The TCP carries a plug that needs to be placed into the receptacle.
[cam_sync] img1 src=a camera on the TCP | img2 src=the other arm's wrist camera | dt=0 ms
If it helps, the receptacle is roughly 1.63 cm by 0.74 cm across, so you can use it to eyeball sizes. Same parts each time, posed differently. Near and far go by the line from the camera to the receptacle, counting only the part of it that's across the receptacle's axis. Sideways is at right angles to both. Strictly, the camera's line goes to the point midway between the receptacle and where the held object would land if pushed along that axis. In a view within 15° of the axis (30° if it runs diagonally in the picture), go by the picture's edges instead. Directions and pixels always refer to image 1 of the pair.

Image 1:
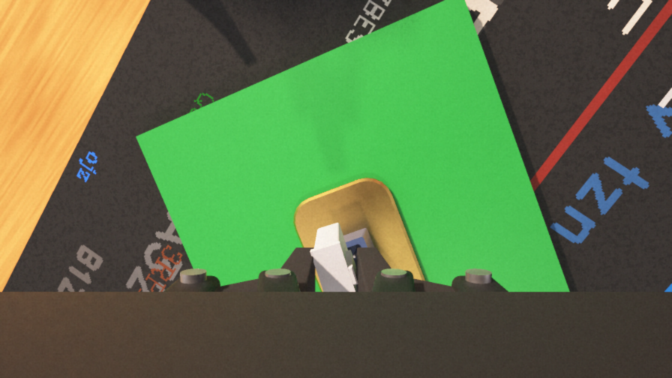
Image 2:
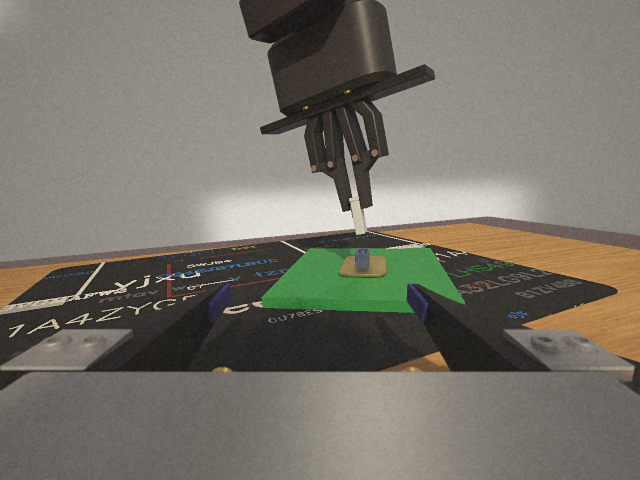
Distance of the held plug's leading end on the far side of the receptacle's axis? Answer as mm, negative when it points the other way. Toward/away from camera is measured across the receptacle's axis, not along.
-9
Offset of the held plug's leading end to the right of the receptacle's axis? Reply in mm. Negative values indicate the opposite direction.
-9

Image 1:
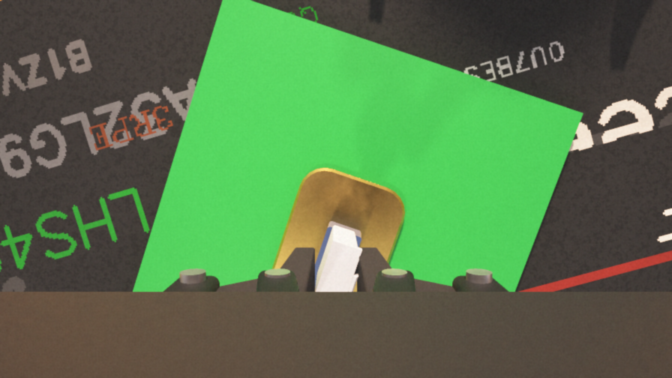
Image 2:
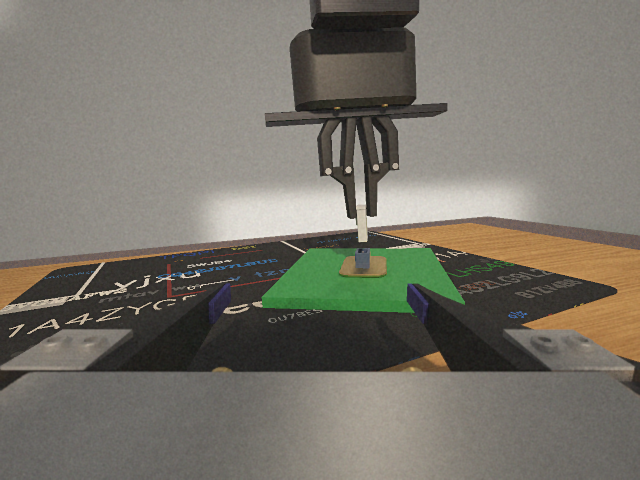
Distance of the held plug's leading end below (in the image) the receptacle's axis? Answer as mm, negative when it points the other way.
-5
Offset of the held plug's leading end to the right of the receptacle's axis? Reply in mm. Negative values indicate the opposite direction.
1
